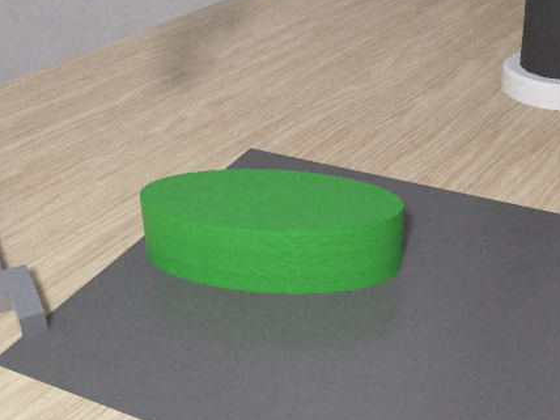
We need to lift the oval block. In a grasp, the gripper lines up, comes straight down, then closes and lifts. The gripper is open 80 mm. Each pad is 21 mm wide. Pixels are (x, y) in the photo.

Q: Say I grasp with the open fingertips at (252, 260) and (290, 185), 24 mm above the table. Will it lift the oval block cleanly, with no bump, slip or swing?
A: Yes.
